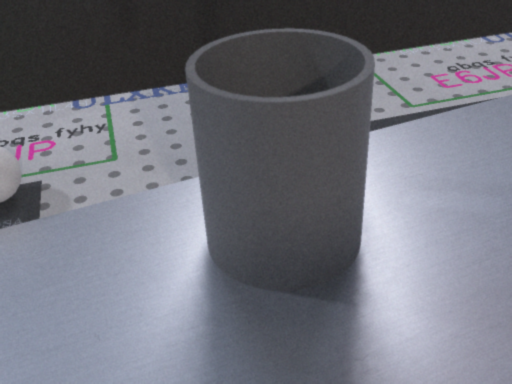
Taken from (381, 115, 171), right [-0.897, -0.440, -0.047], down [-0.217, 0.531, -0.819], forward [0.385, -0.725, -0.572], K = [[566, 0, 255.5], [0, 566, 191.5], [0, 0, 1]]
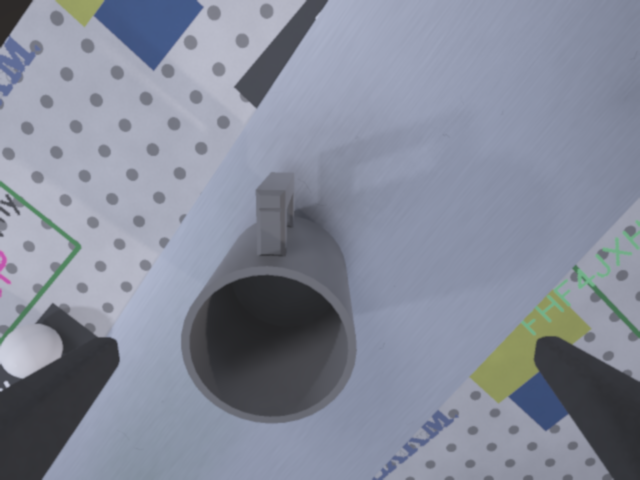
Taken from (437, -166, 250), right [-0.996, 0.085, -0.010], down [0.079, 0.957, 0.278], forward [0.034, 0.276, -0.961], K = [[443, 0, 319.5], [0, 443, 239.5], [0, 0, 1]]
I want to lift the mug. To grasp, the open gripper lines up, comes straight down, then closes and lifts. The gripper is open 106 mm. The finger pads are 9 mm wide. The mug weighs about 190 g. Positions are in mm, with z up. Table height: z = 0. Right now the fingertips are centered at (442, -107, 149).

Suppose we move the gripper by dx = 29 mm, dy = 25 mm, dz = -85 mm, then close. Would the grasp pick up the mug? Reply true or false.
true
